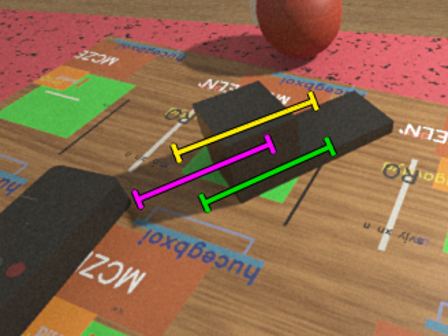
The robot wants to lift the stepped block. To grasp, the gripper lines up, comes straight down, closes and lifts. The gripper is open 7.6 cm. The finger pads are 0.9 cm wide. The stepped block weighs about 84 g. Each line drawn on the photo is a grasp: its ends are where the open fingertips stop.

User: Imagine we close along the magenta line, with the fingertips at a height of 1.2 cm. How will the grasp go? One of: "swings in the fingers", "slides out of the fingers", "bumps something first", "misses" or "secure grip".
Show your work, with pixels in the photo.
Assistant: Open fingertips: (137, 199) and (270, 144)
Way in: a finger hits the stepped block at (258, 98).
Answer: bumps something first
